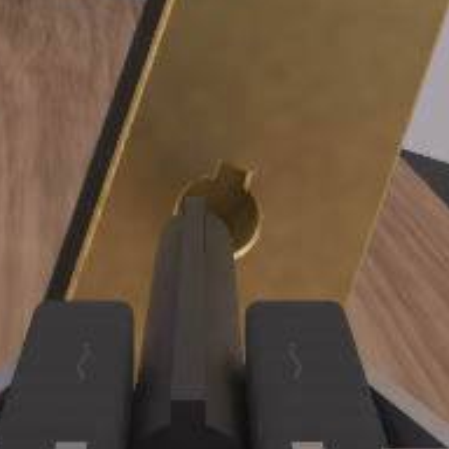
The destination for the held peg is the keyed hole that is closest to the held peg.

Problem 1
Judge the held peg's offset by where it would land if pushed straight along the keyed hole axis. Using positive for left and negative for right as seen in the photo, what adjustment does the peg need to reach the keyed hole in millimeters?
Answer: -2.5 mm

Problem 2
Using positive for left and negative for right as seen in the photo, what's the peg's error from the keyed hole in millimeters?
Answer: +2.5 mm

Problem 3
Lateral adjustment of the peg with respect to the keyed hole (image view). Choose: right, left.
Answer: Right

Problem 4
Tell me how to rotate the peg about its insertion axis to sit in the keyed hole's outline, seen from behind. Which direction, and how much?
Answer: Clockwise, 19 degrees

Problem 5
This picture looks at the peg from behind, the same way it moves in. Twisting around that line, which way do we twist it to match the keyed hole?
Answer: Clockwise.

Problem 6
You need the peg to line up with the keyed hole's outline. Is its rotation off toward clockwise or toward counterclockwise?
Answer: It's off toward counterclockwise.

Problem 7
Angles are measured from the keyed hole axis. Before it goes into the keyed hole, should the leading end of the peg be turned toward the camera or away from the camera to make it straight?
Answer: toward

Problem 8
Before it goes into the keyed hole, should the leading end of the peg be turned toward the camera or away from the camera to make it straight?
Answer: toward

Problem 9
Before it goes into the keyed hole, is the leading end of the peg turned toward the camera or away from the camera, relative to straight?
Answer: away
